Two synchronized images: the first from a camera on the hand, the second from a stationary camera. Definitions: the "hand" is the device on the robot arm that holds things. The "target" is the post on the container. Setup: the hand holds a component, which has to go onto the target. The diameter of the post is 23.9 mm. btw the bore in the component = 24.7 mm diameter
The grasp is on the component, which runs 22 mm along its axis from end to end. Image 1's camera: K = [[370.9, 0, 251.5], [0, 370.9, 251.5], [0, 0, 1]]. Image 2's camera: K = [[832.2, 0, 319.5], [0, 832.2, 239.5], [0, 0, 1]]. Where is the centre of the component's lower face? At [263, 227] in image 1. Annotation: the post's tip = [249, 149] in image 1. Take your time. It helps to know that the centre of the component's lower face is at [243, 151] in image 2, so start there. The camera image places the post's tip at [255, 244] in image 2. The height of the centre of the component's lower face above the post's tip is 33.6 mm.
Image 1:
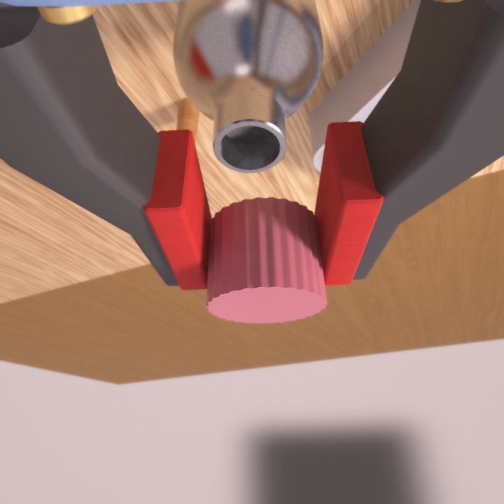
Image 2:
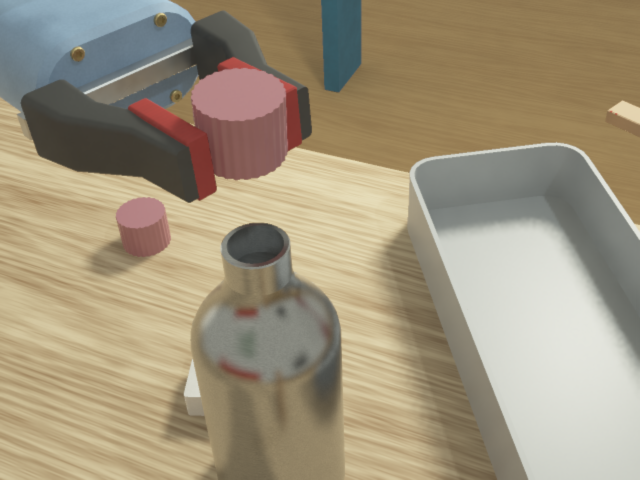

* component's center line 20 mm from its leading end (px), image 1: [266, 299]
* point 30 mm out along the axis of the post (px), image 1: [251, 227]
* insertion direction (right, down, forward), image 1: [-0.02, -0.87, 0.48]
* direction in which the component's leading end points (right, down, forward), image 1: [-0.02, -0.90, 0.44]
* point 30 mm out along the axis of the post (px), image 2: [247, 173]
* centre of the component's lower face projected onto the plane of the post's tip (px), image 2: [252, 231]
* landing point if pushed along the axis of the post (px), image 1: [259, 135]
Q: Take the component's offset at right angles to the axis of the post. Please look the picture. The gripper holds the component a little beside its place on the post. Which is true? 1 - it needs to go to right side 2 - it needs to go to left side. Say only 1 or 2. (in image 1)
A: 2
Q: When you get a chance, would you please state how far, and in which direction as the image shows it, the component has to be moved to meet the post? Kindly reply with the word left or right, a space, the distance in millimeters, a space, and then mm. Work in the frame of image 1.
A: left 3 mm
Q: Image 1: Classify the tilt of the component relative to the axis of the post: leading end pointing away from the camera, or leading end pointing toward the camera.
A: toward
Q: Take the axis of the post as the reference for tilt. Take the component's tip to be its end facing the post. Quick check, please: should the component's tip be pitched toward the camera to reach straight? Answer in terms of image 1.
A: No
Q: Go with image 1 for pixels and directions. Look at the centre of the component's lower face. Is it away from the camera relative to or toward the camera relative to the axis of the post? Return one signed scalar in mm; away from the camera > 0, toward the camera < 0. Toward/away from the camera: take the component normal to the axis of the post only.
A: -6
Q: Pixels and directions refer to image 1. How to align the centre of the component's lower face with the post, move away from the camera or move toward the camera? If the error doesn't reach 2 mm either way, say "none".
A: away
